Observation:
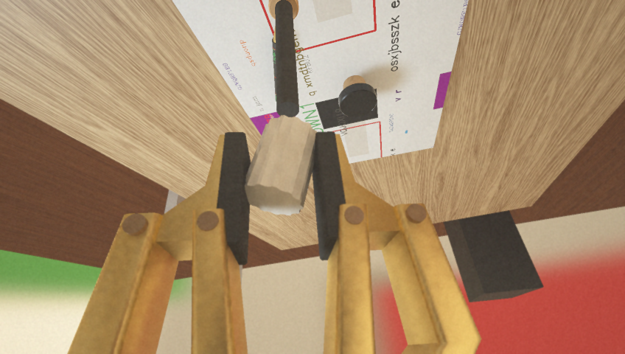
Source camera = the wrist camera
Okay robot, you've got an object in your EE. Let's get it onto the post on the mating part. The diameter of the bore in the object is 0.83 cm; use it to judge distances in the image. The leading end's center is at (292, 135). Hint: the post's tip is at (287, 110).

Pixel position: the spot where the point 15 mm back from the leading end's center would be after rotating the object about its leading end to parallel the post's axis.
(294, 176)

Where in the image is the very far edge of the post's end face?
(288, 118)

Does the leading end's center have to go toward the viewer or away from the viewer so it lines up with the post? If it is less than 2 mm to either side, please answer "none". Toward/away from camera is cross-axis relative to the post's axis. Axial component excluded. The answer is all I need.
away

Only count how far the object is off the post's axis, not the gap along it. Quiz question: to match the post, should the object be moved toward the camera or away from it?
Away from it

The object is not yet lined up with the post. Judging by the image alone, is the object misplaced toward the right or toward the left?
Toward the right

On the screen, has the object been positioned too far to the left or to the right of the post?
It has been positioned too far to the right.

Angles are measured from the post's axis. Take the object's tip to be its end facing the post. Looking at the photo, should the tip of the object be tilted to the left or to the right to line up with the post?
To the left.

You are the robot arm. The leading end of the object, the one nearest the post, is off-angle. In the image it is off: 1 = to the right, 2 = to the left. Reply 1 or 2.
1

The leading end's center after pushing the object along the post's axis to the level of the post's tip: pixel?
(290, 102)

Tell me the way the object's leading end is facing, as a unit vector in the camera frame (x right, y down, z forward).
[0.20, -0.84, 0.51]

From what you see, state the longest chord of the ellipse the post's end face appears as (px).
23

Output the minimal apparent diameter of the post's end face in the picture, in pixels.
16

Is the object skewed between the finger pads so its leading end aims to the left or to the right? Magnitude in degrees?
16.0 degrees right

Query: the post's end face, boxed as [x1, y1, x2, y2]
[276, 101, 299, 118]
